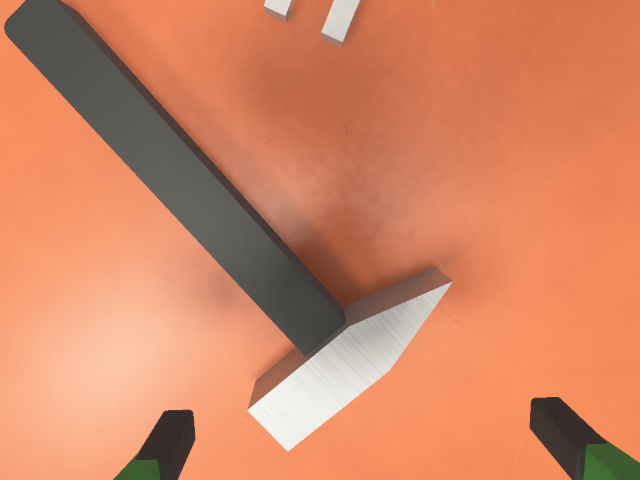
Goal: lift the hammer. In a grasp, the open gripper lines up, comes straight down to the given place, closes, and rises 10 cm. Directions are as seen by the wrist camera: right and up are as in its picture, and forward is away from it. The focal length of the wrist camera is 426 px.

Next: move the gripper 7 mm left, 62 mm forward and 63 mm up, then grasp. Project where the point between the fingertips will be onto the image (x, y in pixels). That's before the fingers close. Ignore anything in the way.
(329, 198)

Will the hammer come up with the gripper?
No.
